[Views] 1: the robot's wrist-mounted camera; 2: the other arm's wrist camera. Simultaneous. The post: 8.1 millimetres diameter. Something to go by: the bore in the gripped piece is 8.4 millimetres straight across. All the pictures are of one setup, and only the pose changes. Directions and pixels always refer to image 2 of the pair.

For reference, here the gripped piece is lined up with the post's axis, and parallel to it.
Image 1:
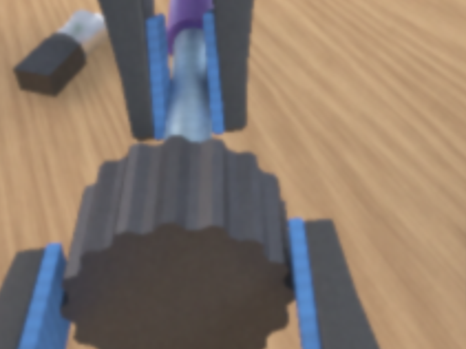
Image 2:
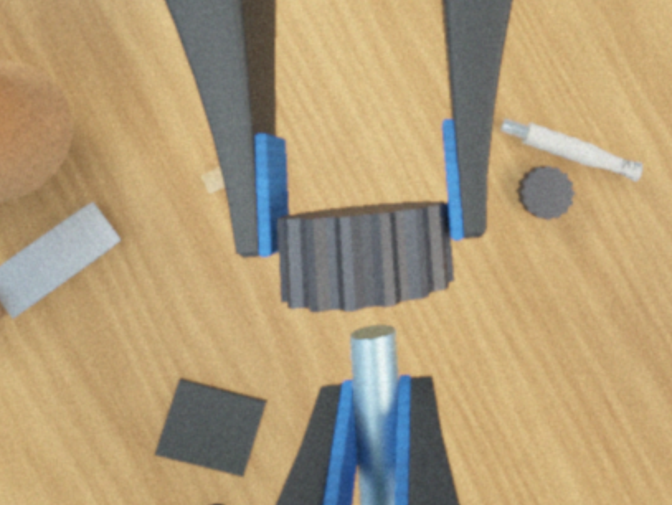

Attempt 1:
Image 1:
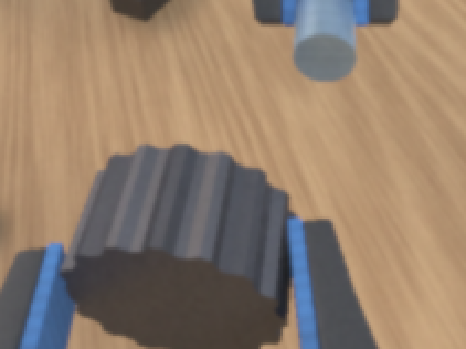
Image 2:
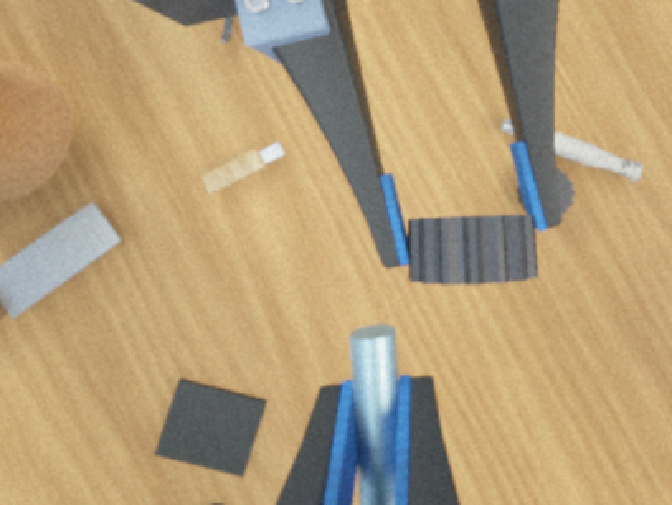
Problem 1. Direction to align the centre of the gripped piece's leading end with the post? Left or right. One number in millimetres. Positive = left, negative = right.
21.2
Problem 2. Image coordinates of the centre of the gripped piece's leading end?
(473, 277)
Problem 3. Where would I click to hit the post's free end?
(373, 332)
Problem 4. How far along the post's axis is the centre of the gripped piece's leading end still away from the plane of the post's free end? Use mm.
2.1 mm

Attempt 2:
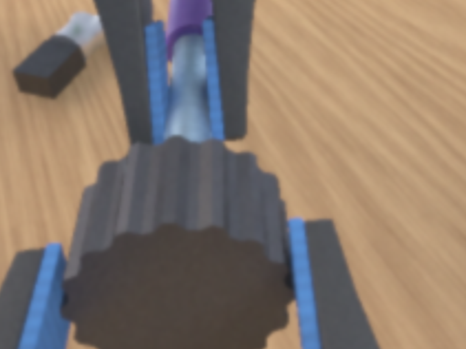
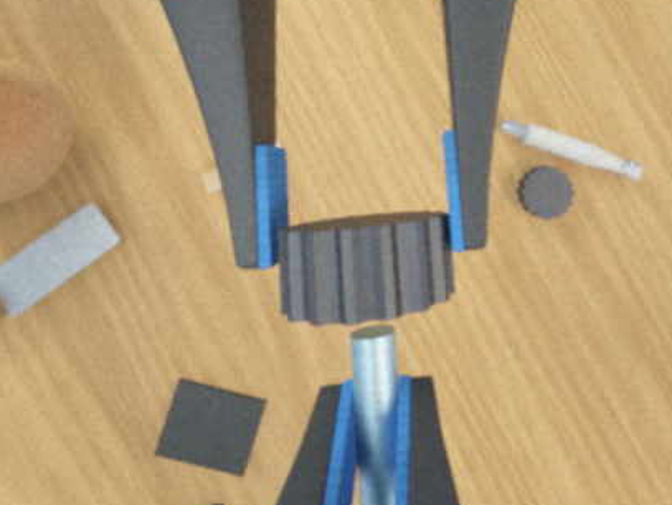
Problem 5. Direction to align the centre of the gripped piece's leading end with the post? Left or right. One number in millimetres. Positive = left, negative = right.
0.0
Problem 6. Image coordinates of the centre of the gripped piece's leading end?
(370, 298)
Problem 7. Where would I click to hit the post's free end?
(373, 332)
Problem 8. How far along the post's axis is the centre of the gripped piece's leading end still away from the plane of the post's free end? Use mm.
5.9 mm

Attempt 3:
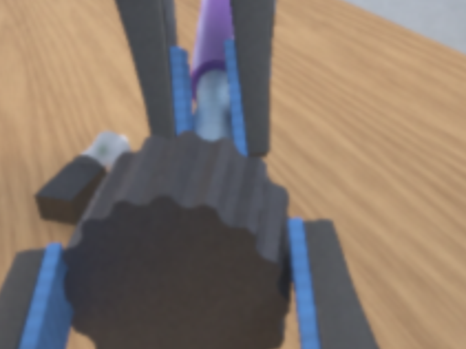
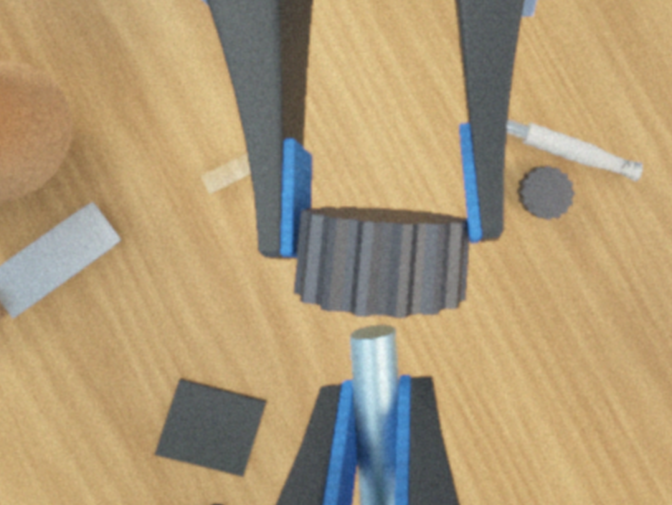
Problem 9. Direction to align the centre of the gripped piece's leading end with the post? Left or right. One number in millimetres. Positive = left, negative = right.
2.0
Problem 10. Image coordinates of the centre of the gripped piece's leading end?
(381, 292)
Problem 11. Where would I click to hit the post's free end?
(373, 332)
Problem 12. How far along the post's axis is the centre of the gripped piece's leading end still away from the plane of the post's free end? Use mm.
6.7 mm

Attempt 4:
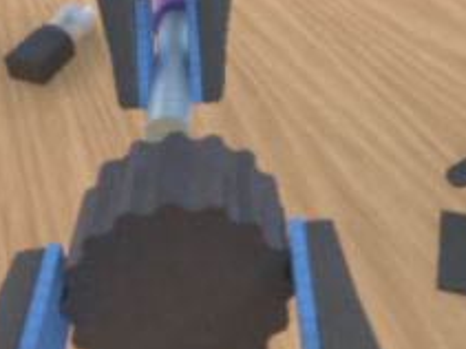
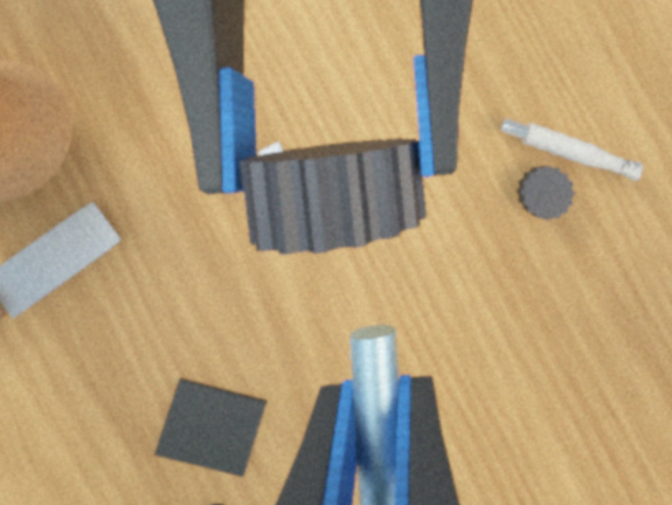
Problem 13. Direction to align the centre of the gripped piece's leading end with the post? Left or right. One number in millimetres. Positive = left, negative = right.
-4.4
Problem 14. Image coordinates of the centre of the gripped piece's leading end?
(341, 225)
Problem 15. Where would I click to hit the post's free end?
(373, 332)
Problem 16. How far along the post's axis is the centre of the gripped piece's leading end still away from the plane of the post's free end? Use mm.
19.3 mm

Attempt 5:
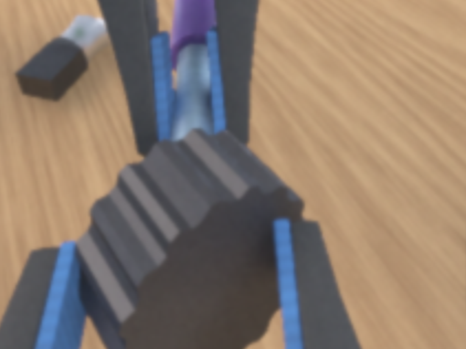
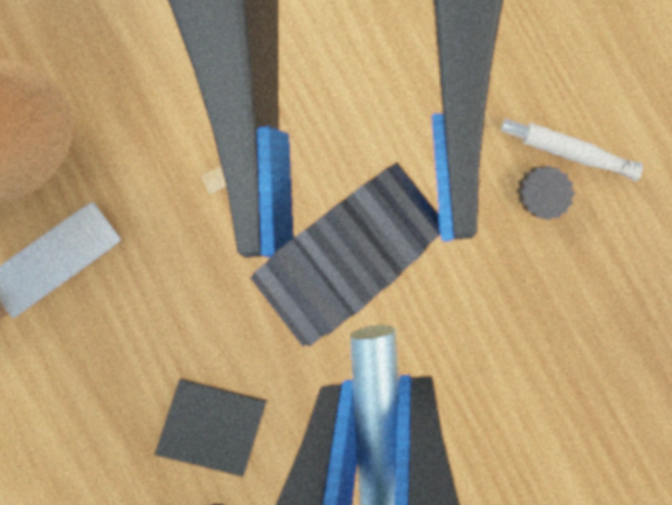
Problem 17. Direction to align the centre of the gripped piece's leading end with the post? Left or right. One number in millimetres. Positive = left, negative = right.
1.4
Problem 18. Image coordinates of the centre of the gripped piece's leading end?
(377, 280)
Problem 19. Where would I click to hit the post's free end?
(373, 332)
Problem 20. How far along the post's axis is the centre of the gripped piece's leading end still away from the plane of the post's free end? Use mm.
9.8 mm
